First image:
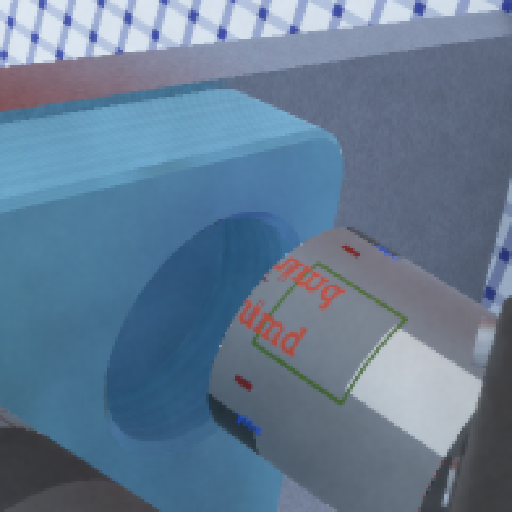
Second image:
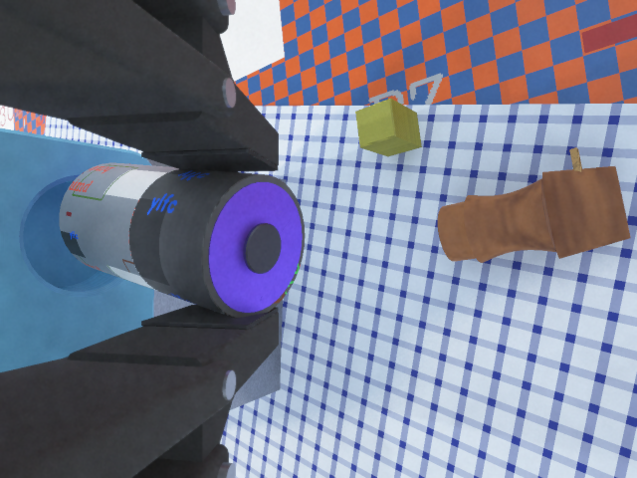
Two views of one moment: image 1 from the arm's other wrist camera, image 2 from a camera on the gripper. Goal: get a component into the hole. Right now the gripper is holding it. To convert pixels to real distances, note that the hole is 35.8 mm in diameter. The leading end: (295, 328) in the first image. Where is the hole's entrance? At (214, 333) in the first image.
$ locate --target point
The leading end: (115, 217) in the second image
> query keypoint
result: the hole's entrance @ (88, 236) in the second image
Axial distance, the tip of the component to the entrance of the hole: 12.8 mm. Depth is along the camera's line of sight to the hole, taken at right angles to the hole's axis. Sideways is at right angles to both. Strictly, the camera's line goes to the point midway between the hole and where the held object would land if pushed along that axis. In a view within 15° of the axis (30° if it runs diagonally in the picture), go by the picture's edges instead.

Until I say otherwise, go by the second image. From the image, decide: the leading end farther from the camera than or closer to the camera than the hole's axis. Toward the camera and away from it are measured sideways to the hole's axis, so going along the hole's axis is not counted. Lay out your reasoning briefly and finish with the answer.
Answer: The second image: leading end at (115, 217), hole at (88, 236)
The first image: leading end at (295, 328), hole at (214, 333)
Let g be the gap along the axis, d the offset away from the second image's camera, and s the offset downward in the second image
s ≈ -6.3 mm
In the second image it looks 6.9 mm out along the axis: 0.45 g + 0.89 d + 0.04 s = 6.9
In the first image it looks 9.2 mm out along the axis: 0.82 g + 0.46 d + 0.33 s = 9.2
Solving: g = 12.9 mm, d = 1.5 mm
Answer: farther

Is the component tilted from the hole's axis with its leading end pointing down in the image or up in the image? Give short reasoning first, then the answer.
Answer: Leading end at (115, 217)
50 mm back along its center line: (227, 241)
If it were straight, that would be at (227, 219)
The difference has a component of 21.1 px down in the image
At about 4.17 px/mm, that's 21.1 / 4.17 = 5.1 mm
Its back end leans asin(5.1 / 50) = 6° that way, so its leading end points up in the image
Answer: up
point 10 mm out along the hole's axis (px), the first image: (264, 362)
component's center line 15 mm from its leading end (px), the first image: (374, 381)
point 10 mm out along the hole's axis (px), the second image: (104, 237)
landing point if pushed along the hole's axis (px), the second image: (94, 217)
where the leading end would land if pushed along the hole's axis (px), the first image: (229, 293)
